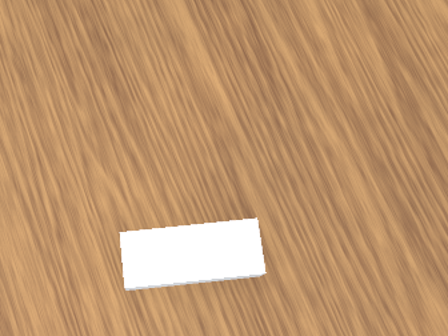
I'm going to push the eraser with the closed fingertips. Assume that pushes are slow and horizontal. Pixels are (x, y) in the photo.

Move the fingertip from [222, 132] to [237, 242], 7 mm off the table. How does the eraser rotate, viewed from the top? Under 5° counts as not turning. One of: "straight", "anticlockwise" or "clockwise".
clockwise
